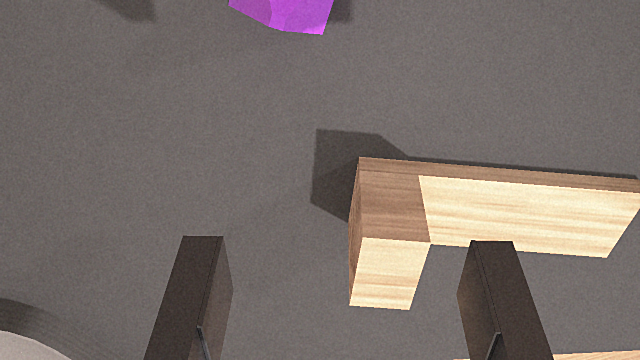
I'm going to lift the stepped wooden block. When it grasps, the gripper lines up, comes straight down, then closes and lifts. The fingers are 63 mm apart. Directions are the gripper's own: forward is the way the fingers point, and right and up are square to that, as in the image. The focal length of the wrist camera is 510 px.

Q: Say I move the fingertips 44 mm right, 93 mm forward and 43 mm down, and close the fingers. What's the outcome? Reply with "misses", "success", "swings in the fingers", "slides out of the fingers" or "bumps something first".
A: bumps something first

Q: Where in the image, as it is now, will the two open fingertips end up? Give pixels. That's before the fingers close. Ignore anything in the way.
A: (368, 171) and (506, 172)

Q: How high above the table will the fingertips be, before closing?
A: 12 mm

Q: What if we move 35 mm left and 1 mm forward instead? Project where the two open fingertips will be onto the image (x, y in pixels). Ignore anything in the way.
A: (103, 259) and (333, 263)

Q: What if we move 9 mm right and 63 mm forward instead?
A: (281, 130) and (454, 132)
